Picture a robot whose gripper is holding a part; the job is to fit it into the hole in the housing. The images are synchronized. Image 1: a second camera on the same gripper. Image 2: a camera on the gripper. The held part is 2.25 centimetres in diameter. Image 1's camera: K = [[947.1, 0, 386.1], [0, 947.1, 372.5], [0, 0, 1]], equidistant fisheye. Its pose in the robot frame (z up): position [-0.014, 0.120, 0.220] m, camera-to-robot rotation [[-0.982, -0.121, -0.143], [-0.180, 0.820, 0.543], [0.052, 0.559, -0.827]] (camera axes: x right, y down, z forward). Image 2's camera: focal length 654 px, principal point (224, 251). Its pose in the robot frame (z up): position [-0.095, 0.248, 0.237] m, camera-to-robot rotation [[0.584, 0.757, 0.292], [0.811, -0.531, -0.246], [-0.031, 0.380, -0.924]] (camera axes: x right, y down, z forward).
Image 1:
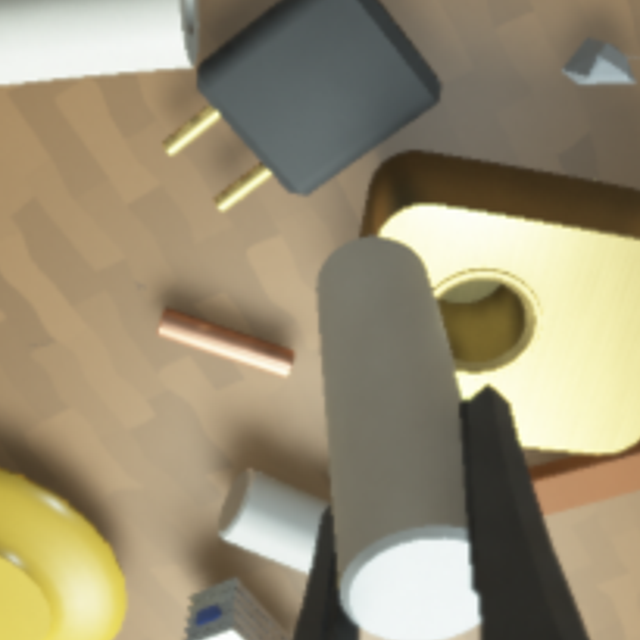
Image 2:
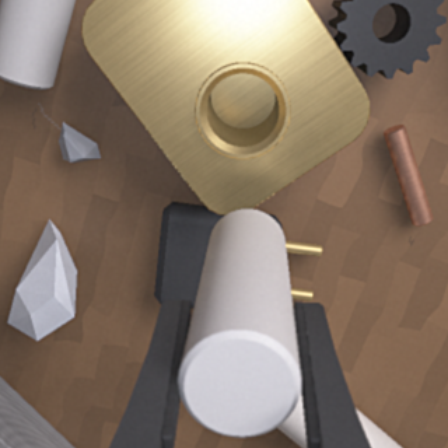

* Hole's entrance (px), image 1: (480, 326)
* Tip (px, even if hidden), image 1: (372, 284)
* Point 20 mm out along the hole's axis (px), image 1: (492, 375)
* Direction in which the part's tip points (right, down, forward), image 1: [-0.10, -0.57, 0.81]
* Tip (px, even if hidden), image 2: (247, 244)
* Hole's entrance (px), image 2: (242, 112)
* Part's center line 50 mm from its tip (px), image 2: (243, 316)
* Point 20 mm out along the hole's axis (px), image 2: (242, 125)
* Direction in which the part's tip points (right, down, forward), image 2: [0.05, -0.34, 0.94]
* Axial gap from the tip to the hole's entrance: 22 mm
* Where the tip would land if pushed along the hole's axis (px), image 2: (247, 219)
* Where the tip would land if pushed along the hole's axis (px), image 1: (368, 235)
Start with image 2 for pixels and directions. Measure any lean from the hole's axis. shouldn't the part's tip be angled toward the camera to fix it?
yes
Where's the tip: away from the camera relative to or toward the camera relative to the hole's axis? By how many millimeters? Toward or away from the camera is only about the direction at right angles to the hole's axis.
Away, 35 mm
